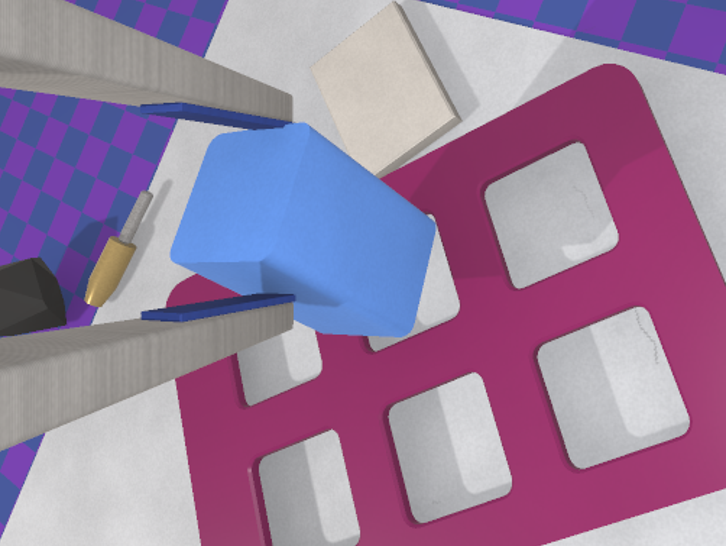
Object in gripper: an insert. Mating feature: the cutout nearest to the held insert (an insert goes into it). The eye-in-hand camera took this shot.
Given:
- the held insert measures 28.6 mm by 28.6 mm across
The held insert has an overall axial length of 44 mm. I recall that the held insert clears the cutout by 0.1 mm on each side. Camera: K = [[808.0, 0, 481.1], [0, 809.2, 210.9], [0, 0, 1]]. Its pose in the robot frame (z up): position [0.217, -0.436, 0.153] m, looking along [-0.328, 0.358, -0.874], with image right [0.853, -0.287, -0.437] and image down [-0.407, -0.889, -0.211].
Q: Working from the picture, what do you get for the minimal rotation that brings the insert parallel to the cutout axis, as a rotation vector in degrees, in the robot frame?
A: [14, 0, 0]
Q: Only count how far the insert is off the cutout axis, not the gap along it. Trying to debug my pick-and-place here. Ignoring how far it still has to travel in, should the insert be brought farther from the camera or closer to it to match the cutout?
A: Farther
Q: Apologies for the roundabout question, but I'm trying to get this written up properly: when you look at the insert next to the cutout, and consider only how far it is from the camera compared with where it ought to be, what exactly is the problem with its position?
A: It's too close to the camera
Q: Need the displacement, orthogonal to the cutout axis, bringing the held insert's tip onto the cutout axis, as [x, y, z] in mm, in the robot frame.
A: [-3.3, 2.5, 0.0]
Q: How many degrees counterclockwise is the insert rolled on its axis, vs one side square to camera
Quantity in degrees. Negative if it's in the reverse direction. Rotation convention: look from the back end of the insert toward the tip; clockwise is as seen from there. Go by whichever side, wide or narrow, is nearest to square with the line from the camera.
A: +24
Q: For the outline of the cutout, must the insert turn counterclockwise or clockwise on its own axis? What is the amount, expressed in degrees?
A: counterclockwise, 24°
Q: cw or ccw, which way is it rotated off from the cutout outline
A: cw
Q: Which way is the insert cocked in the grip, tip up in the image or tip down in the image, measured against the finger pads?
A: down
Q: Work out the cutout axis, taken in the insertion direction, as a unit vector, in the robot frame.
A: [0.00, 0.00, -1.00]
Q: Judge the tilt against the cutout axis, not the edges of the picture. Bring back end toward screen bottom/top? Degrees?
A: Toward screen bottom, 12°
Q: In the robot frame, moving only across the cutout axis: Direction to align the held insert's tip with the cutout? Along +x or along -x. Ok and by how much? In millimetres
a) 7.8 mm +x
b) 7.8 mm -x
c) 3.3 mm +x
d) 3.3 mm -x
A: d
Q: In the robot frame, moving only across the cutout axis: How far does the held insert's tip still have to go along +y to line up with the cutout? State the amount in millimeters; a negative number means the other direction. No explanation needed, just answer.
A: +2.5
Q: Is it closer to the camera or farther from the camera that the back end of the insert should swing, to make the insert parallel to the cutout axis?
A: closer
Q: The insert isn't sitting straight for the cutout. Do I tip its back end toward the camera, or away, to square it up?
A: Toward
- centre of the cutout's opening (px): (397, 281)
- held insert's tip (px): (375, 276)
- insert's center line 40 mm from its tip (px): (254, 202)
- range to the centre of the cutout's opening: 20.6 cm
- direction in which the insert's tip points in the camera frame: [0.50, 0.42, 0.76]
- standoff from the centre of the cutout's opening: 16.0 mm
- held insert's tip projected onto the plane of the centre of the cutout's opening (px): (411, 285)
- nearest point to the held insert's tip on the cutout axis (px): (361, 271)
